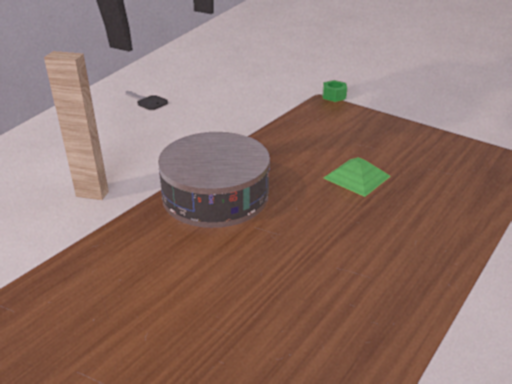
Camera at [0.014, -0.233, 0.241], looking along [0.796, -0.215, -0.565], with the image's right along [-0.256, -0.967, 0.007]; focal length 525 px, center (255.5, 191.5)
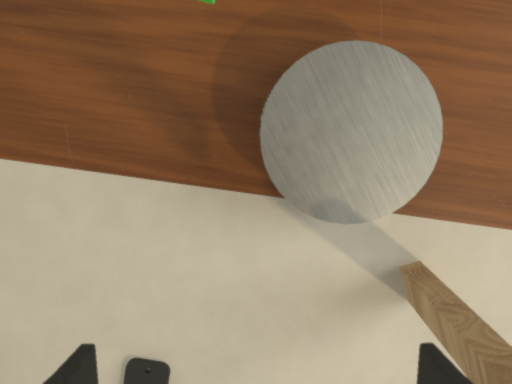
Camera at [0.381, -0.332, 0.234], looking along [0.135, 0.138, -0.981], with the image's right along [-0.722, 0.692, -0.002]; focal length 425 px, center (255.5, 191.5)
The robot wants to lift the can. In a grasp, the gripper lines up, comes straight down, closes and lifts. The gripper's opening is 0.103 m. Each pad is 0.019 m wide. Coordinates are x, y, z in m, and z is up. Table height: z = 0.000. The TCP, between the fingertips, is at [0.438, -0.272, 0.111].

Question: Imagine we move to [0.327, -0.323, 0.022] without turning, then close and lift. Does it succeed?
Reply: No

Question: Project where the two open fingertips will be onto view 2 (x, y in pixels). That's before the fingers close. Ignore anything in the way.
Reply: [241, 42] and [458, 41]

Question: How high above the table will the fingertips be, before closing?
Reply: 0.022 m

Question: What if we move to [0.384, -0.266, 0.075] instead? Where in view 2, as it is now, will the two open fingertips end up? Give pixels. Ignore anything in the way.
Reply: [234, 238] and [498, 238]
